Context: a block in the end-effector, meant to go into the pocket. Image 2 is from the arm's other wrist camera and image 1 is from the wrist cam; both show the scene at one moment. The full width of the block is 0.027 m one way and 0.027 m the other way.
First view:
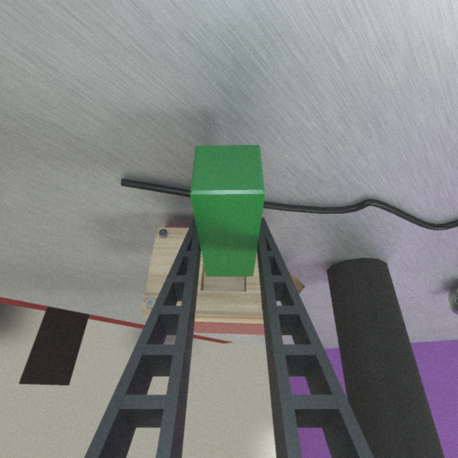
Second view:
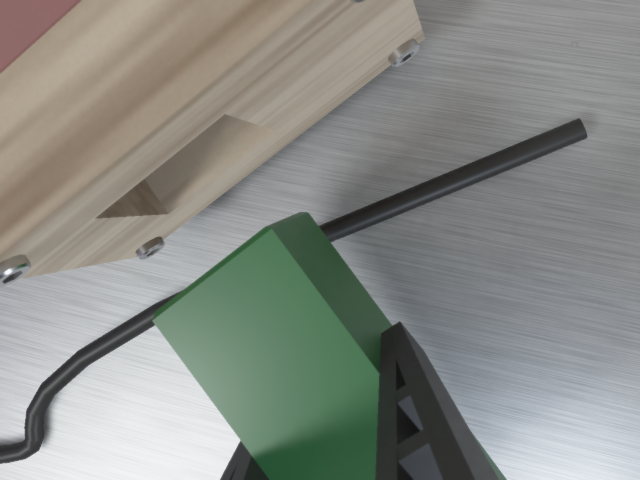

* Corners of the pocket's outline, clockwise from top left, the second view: (94, 218), (224, 114), (275, 130), (168, 214)
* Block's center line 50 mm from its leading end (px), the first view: (228, 203)
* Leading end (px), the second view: (233, 258)
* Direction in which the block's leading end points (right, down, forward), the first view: [0.01, 0.57, 0.82]

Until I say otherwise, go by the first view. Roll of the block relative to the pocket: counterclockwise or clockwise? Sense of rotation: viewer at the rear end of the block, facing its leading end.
Counterclockwise

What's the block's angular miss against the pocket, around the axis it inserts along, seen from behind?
2 degrees counterclockwise

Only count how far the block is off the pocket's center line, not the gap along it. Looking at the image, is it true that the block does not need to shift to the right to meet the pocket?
Yes
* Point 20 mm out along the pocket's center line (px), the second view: (253, 259)

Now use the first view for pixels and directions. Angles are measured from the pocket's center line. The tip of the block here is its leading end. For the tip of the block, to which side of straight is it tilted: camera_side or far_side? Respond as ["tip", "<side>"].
["tip", "camera_side"]

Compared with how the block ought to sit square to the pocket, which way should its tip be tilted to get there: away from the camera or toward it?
Away from the camera

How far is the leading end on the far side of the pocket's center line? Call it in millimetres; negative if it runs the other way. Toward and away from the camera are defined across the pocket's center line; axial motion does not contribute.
1

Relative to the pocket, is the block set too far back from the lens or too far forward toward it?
Too far back from the lens, 1 mm.
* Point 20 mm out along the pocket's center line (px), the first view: (223, 256)
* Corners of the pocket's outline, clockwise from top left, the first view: (203, 249), (246, 250), (246, 291), (200, 290)

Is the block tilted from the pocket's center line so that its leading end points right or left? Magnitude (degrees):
Right, 1 deg

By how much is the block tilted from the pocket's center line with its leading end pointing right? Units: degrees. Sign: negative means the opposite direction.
1
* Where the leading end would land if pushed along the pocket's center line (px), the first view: (229, 267)
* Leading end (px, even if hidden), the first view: (229, 256)
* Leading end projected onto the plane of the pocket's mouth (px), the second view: (181, 182)
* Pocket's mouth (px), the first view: (224, 269)
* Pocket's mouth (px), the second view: (192, 170)
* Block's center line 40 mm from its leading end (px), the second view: (361, 431)
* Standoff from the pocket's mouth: 17 mm
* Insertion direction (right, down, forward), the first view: [0.00, 0.51, 0.86]

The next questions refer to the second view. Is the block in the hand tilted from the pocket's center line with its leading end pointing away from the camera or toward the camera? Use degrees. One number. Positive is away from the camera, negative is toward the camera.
-3

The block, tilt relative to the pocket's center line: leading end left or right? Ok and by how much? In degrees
Left, 2 deg

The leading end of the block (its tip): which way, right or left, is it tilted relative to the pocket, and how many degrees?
Left, 2°
